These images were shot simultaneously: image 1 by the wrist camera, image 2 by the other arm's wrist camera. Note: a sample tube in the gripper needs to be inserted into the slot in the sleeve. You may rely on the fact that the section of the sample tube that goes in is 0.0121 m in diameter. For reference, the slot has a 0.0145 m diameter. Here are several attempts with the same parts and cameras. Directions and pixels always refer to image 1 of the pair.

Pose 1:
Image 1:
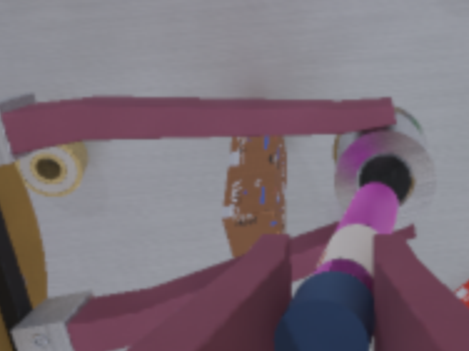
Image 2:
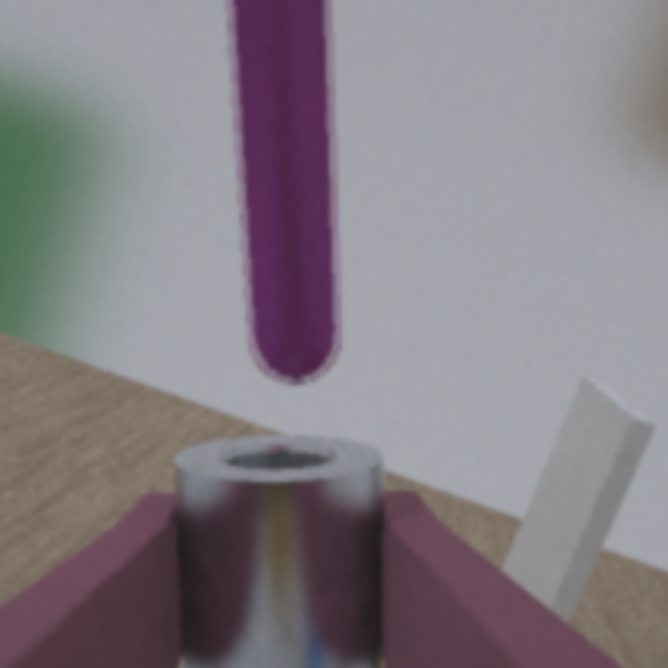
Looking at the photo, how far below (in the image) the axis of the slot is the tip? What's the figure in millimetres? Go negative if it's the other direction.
3.2
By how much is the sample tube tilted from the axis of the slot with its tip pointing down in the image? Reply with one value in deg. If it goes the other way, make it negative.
1
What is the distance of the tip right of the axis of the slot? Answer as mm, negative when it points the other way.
-2.5
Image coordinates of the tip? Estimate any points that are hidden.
x=377, y=201
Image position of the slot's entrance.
x=385, y=181
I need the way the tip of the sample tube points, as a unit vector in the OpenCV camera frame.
[0.13, -0.29, 0.95]

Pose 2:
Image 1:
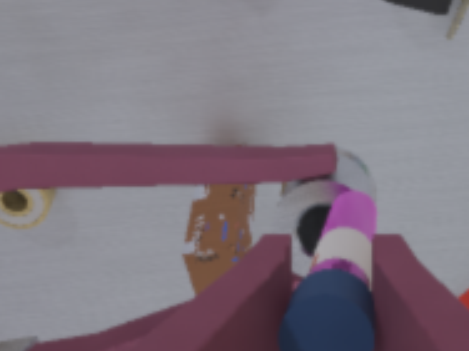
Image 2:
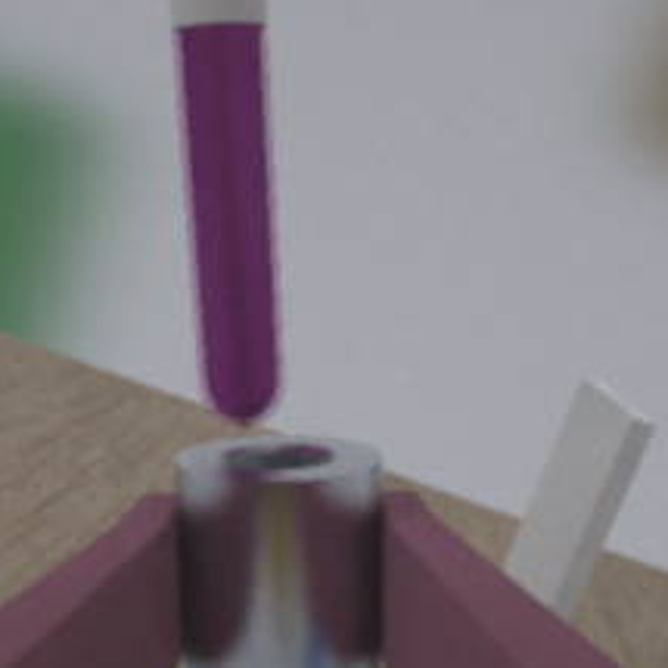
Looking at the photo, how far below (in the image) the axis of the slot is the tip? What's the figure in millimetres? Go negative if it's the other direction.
-6.8
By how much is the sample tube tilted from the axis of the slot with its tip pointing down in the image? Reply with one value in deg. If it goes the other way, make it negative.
1
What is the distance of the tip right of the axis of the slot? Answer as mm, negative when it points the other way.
8.5
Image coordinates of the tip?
x=355, y=209
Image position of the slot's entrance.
x=323, y=231
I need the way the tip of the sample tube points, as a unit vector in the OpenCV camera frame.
[0.07, -0.26, 0.96]

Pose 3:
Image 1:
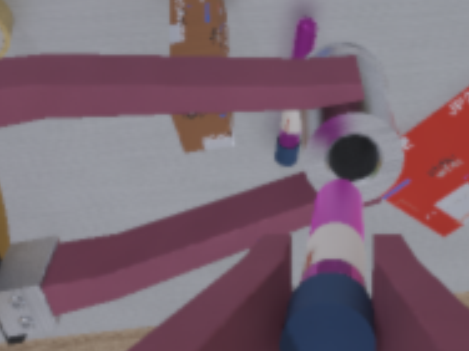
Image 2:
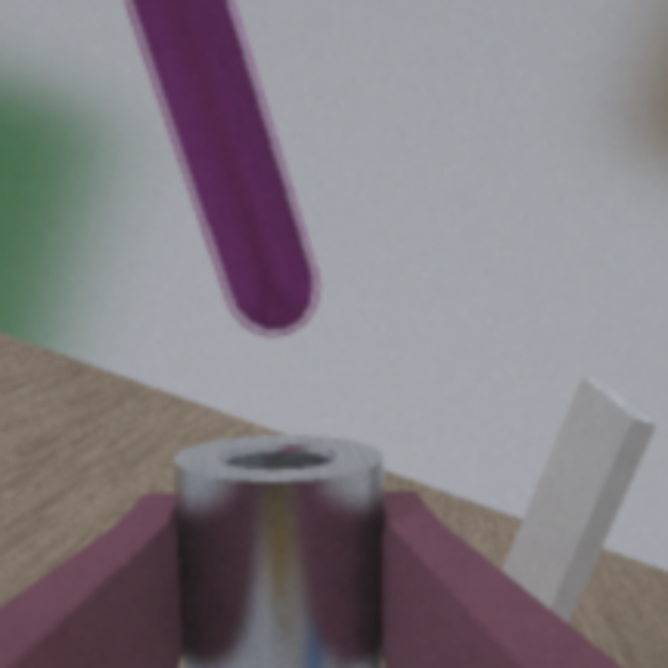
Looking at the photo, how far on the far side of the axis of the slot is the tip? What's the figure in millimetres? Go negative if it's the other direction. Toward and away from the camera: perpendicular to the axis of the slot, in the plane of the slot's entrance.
1.7
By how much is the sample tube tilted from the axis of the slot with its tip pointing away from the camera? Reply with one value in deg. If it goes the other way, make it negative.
17
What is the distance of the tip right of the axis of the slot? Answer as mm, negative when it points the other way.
-5.5
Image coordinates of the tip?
x=339, y=197
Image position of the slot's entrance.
x=353, y=159
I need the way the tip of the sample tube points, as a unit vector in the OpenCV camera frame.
[0.02, -0.31, 0.95]

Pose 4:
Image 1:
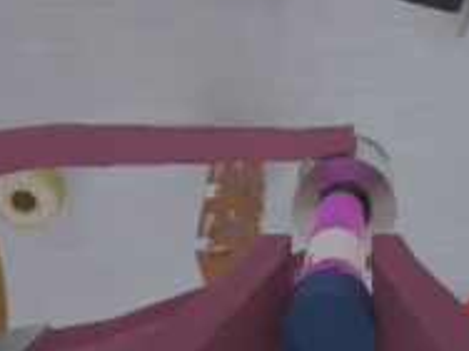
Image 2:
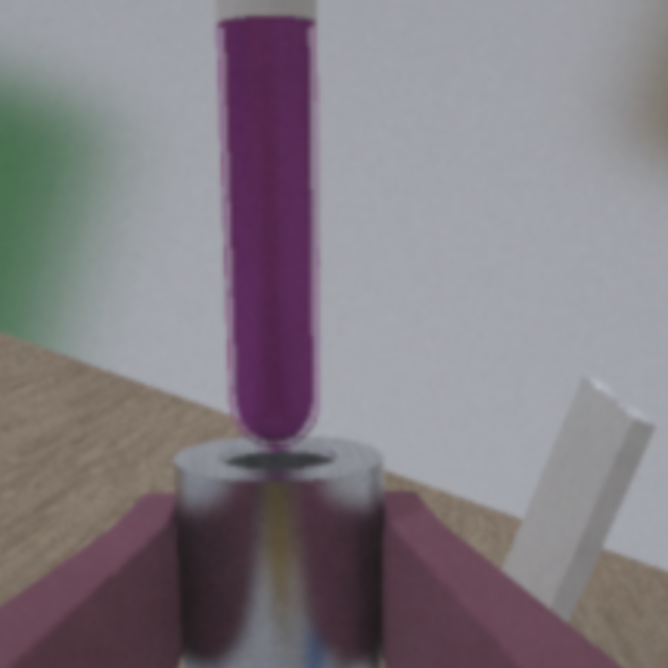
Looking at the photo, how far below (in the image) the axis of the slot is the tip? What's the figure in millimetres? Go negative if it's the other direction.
-0.1
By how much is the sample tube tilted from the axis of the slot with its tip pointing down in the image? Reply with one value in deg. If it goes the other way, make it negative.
0
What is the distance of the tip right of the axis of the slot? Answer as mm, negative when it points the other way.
-1.0
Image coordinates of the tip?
x=340, y=210
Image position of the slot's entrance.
x=344, y=210
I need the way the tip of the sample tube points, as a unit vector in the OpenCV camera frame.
[0.03, -0.26, 0.96]

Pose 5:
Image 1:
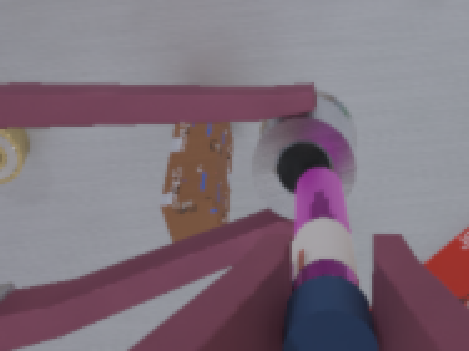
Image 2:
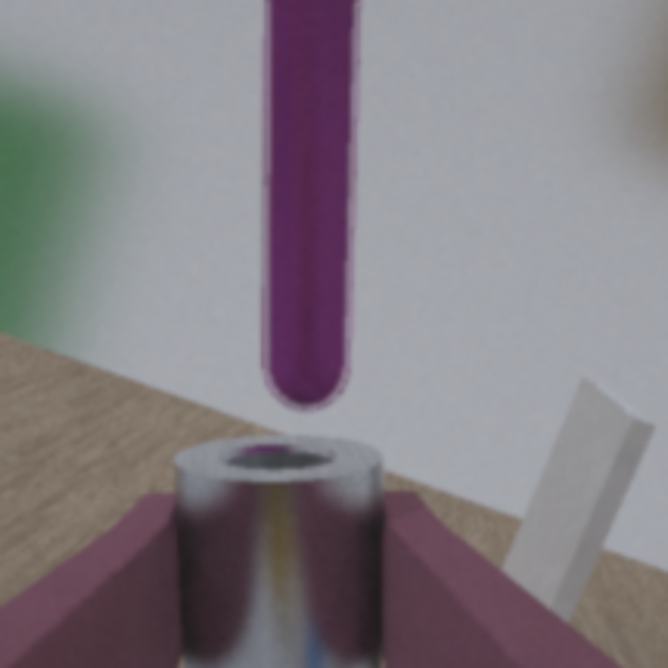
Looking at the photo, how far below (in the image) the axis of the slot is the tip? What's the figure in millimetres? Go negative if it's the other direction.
2.9
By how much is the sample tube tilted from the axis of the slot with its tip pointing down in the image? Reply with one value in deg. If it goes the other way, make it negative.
-1
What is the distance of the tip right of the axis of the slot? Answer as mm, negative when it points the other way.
4.2
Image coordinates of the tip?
x=319, y=185
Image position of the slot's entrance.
x=303, y=170
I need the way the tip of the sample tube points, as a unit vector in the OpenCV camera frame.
[-0.03, -0.35, 0.94]
